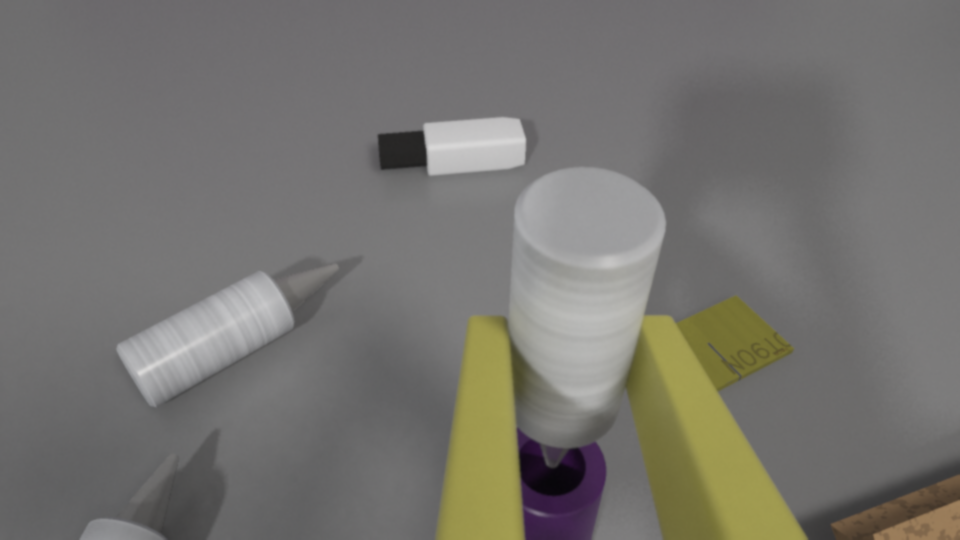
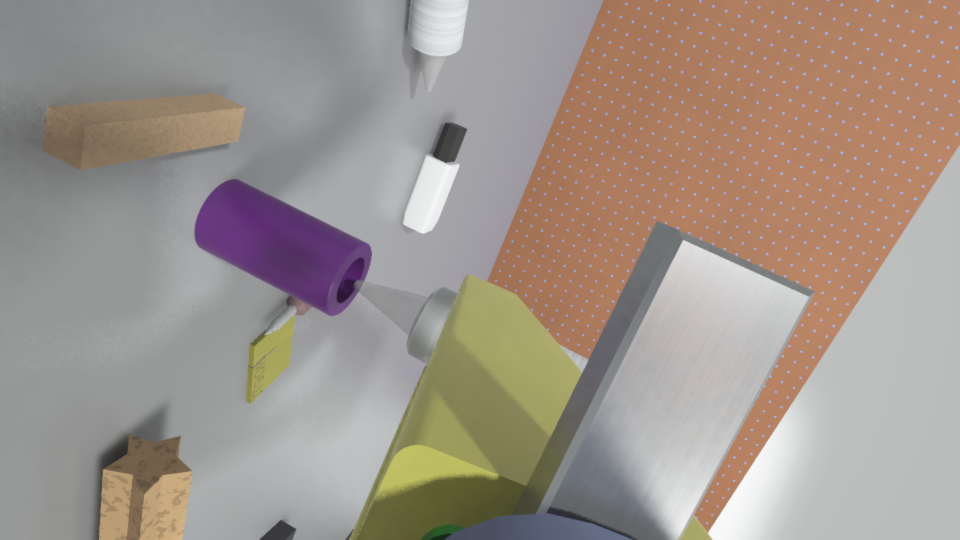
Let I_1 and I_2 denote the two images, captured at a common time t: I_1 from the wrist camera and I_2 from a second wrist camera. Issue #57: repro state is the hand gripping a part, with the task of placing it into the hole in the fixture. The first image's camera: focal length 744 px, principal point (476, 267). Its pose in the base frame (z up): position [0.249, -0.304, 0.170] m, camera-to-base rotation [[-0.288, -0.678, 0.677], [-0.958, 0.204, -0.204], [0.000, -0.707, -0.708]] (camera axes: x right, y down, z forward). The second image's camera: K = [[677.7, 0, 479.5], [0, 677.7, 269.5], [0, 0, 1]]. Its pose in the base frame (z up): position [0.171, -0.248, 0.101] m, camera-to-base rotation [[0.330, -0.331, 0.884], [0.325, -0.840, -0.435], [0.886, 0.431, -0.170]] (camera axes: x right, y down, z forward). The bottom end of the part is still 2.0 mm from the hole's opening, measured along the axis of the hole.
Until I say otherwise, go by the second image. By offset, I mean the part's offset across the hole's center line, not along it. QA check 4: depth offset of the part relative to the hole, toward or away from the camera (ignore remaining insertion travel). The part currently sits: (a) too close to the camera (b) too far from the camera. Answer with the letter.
a
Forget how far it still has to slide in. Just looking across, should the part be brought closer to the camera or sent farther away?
farther away
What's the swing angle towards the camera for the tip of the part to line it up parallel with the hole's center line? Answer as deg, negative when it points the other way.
0
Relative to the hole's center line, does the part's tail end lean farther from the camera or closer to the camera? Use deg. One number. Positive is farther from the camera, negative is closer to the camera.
0
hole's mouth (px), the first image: (551, 464)
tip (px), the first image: (552, 461)
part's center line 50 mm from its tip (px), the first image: (579, 282)
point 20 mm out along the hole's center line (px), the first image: (559, 404)
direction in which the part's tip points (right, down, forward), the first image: [-0.01, 0.70, 0.71]
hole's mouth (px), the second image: (350, 280)
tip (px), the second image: (356, 283)
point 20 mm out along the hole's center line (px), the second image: (417, 313)
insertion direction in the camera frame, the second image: [-0.89, -0.43, 0.17]
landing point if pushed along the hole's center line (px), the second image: (349, 280)
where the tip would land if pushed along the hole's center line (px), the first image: (551, 467)
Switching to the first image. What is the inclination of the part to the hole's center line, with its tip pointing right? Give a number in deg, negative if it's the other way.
0
